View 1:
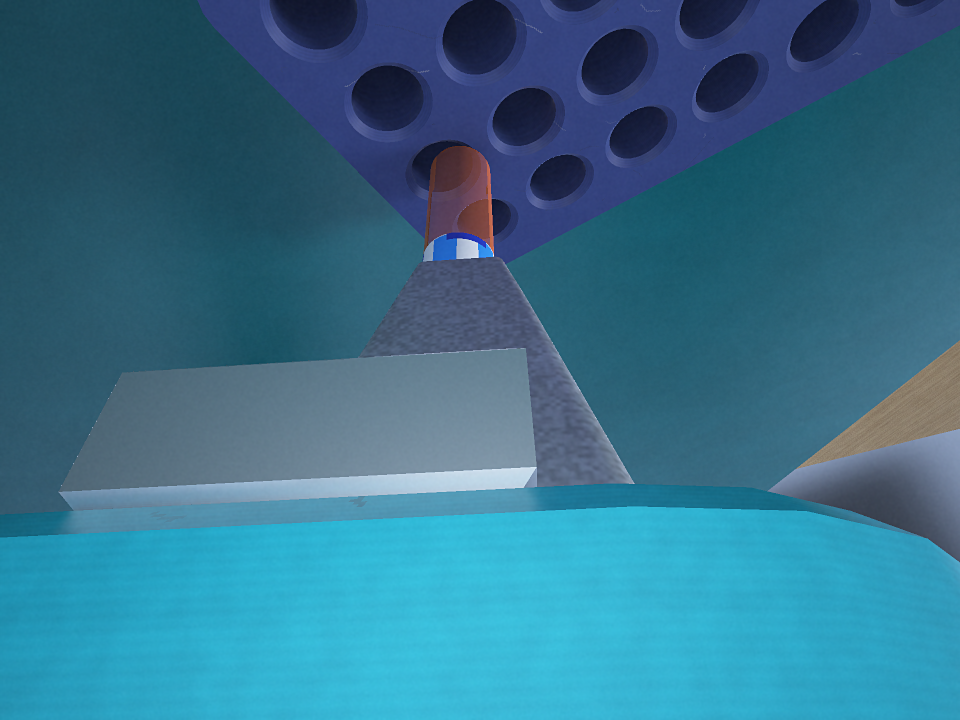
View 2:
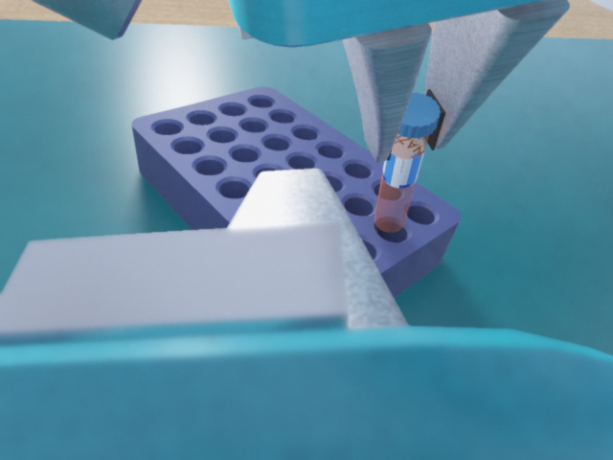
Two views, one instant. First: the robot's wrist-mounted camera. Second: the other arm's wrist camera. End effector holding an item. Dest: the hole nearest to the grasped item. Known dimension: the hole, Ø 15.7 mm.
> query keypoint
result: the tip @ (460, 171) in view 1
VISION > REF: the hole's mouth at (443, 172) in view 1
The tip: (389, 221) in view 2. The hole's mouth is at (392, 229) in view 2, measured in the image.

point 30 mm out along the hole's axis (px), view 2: (409, 180)
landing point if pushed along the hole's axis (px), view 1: (458, 166)
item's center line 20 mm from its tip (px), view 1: (459, 218)
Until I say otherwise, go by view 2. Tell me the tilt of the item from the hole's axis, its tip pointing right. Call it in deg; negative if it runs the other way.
3
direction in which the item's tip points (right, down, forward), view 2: [0.03, 0.55, 0.84]
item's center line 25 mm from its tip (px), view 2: (396, 190)
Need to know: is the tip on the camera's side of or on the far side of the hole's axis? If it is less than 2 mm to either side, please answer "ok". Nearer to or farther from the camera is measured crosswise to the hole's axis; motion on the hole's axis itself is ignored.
far side
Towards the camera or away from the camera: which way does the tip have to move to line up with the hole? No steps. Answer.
towards
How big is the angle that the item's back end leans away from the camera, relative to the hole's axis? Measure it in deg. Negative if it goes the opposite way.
-16
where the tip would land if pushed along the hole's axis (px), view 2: (388, 224)
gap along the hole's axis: 0.20 cm
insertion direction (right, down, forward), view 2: [-0.12, 0.73, 0.67]
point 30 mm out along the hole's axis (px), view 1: (469, 262)
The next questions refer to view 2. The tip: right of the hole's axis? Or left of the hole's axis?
left
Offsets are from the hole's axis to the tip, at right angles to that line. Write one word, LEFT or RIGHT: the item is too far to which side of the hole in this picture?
LEFT
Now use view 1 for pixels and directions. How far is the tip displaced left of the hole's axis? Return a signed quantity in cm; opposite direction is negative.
-0.40
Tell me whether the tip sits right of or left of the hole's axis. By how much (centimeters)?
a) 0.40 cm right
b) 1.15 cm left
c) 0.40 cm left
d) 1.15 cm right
a
